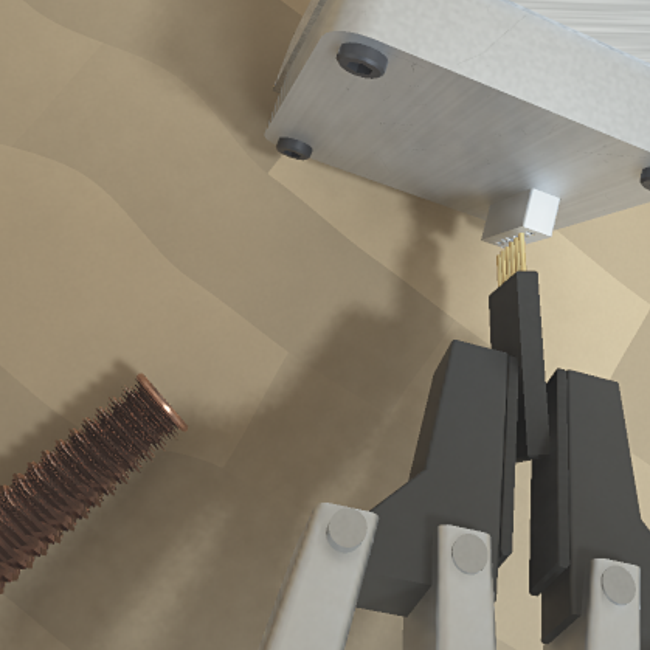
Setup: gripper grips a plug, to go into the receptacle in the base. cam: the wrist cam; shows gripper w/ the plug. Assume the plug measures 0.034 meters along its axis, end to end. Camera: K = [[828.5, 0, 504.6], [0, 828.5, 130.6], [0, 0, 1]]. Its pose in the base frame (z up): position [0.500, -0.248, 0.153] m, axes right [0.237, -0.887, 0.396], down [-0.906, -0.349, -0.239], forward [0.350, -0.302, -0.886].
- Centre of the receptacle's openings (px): (514, 238)
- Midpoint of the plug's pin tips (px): (509, 245)
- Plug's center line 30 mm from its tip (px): (520, 432)
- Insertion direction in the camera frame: [0.24, -0.91, 0.35]
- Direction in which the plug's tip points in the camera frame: [-0.05, -0.91, 0.41]
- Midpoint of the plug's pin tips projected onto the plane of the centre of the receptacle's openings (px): (511, 238)

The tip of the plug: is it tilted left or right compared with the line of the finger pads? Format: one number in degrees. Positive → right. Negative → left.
-14

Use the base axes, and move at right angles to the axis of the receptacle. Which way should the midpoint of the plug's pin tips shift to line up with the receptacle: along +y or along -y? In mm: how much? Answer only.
0 mm

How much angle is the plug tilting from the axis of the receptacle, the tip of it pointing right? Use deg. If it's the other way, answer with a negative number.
-17

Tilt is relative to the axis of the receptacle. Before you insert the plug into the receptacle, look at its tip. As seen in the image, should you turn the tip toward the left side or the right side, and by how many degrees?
The right side, 17 degrees

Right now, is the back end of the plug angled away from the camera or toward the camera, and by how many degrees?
Toward the camera, 4 degrees

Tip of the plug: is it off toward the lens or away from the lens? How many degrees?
Away from the lens, 4°

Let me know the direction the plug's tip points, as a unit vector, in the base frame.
[0.96, 0.24, -0.17]

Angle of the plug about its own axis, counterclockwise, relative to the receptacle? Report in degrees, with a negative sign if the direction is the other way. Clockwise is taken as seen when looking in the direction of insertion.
+8

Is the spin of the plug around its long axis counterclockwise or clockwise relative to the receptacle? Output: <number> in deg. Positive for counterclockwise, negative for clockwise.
+8
